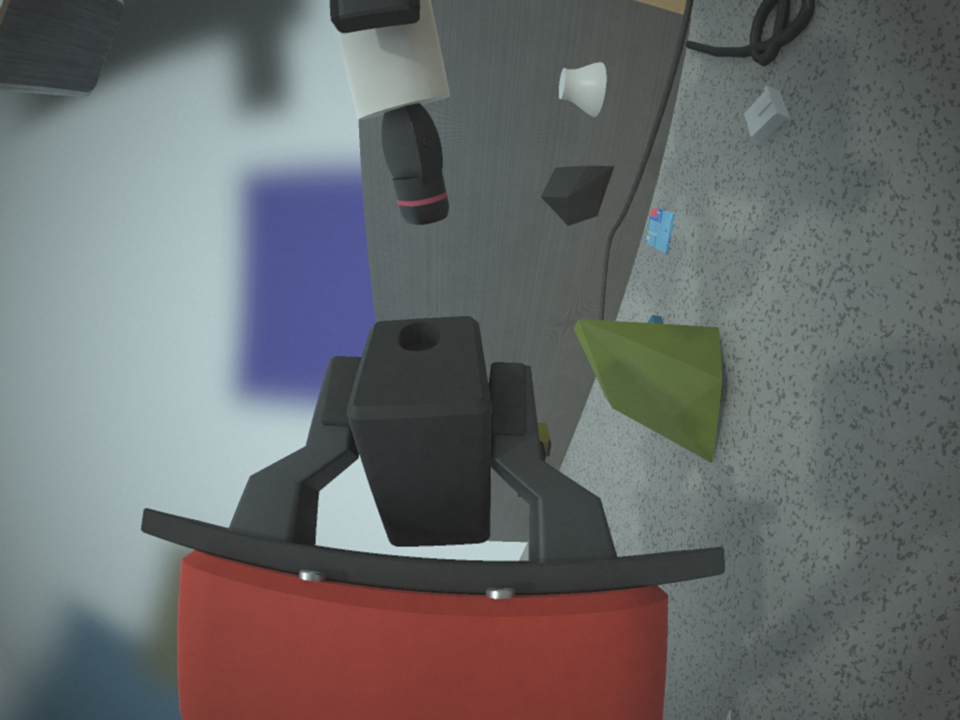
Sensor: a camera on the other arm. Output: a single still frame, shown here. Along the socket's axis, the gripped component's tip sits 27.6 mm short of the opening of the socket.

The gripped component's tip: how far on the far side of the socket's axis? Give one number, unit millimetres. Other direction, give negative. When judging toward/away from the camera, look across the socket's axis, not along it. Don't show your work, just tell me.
-1.9
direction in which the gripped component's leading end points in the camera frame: [0.17, 0.81, 0.56]
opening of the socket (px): (419, 335)
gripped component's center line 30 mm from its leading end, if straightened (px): (419, 67)

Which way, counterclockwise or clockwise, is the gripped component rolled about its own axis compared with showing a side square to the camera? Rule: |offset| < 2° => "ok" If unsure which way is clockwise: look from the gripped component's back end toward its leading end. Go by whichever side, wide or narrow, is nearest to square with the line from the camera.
counterclockwise
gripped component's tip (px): (426, 218)

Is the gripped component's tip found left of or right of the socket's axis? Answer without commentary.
right

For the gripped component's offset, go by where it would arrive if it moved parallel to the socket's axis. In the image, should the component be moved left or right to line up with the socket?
Left

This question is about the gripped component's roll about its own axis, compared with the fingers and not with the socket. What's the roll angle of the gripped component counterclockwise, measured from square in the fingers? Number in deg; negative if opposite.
+29
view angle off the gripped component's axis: 77°

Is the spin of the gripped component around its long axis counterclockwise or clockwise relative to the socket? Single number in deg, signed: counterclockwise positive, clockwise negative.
+33

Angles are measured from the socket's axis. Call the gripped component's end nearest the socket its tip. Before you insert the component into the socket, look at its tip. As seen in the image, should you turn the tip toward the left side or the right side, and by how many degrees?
The left side, 9 degrees
